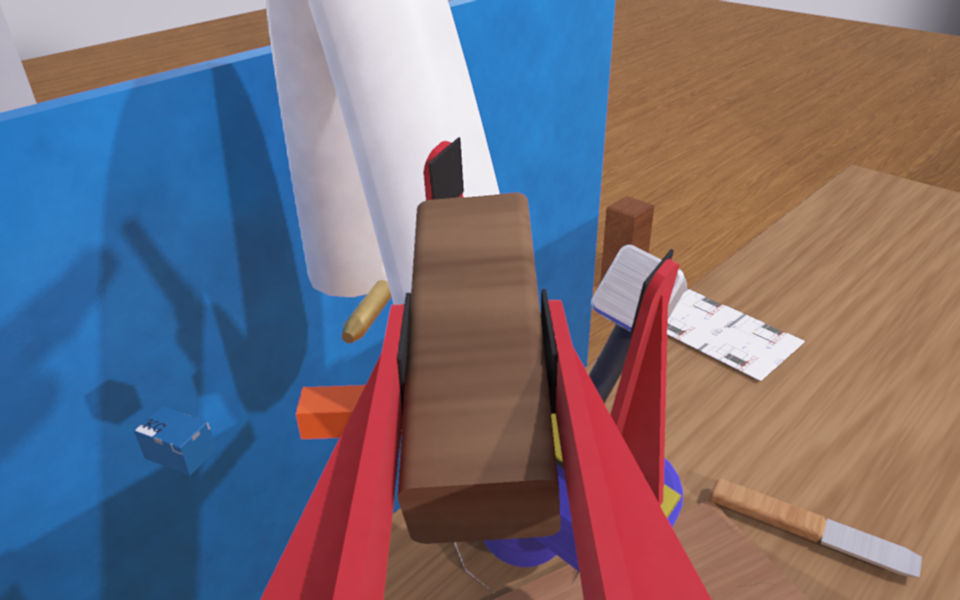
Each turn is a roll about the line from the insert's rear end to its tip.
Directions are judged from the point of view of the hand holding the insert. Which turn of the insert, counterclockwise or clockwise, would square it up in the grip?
clockwise
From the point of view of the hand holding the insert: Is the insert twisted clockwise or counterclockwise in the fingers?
counterclockwise
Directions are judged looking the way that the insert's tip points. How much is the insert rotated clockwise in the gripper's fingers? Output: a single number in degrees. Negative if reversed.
-4
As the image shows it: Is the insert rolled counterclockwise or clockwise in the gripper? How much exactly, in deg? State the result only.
counterclockwise, 4°
